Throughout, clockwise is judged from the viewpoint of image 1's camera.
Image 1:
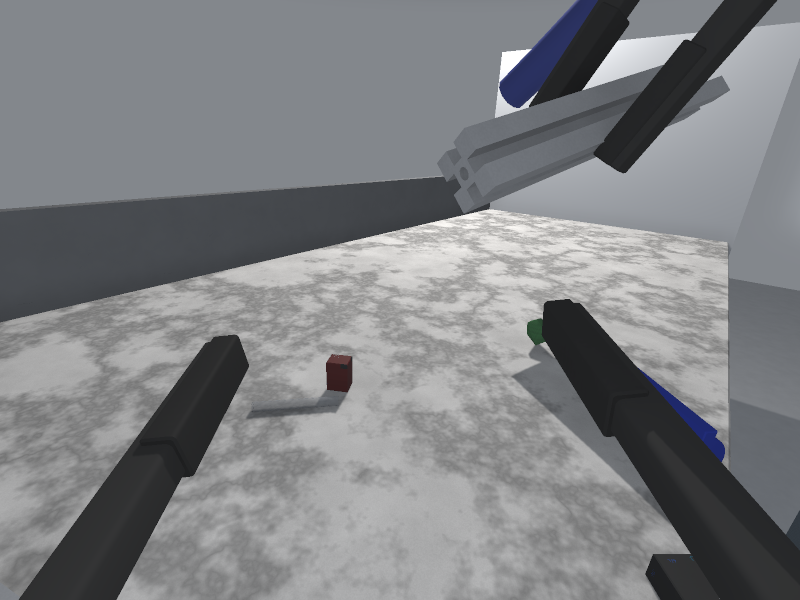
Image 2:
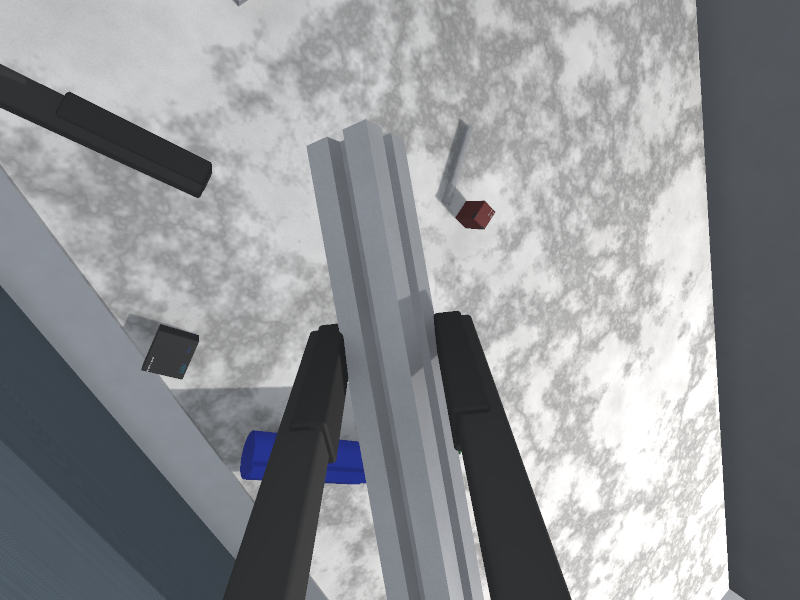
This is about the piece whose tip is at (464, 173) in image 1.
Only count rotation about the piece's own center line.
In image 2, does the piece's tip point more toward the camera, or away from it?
away

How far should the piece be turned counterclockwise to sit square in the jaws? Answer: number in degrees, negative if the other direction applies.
+28
